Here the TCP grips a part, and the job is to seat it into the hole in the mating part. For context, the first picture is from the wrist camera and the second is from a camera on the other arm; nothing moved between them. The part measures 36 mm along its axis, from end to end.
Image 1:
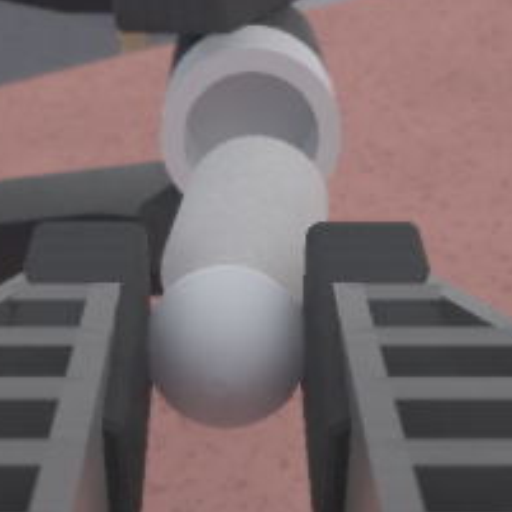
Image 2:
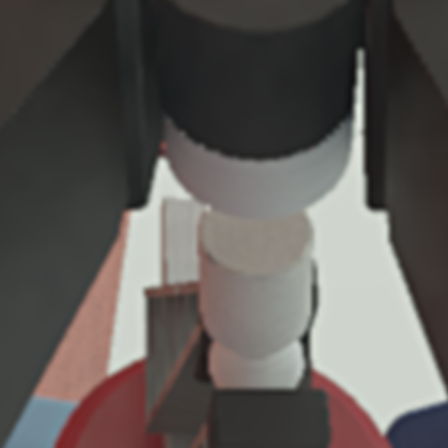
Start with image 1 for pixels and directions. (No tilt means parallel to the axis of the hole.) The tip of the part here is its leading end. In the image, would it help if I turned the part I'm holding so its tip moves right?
No
